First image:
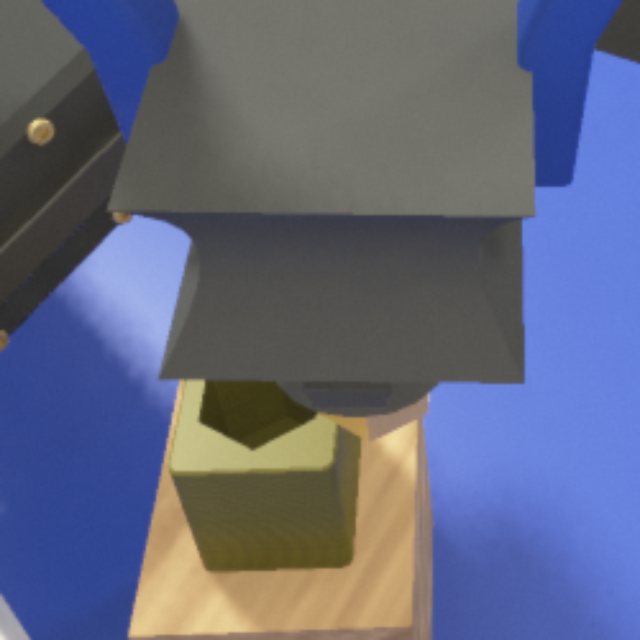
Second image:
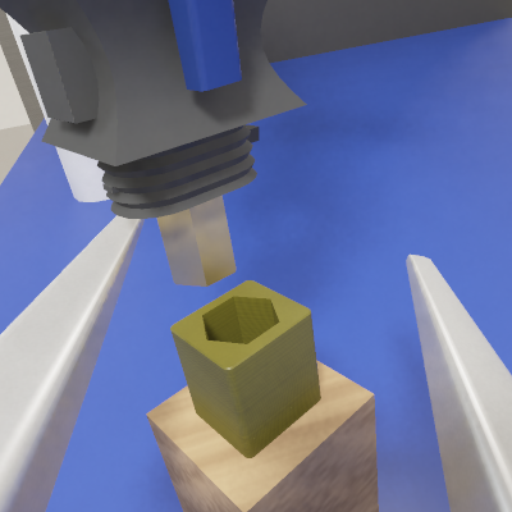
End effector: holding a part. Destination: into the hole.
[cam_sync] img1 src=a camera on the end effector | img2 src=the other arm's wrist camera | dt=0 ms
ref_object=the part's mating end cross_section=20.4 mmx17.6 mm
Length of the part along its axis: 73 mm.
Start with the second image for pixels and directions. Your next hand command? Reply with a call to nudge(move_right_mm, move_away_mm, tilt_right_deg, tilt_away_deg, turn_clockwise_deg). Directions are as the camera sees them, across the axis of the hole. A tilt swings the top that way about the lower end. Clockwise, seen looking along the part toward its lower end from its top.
nudge(6.5, -18.6, -1, -3, -2)

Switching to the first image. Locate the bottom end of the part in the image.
(374, 386)

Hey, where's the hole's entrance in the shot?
(261, 390)

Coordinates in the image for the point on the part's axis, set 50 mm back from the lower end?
(356, 178)

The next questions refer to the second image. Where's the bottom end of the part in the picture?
(204, 270)

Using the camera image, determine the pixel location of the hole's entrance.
(239, 318)

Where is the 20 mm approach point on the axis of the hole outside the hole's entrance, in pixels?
(226, 253)

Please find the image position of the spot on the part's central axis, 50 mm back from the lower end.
(163, 89)

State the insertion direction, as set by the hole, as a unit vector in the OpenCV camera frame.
[0.14, 0.84, 0.52]

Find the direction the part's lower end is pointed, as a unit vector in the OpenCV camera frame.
[0.13, 0.87, 0.48]

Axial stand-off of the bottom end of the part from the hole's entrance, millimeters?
5.8 mm

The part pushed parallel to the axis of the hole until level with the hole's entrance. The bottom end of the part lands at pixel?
(208, 287)

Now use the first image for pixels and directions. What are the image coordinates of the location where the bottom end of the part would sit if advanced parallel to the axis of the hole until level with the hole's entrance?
(377, 407)

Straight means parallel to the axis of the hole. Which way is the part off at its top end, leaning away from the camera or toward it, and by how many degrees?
Toward the camera, 2°

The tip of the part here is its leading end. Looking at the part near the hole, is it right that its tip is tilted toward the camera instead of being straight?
No
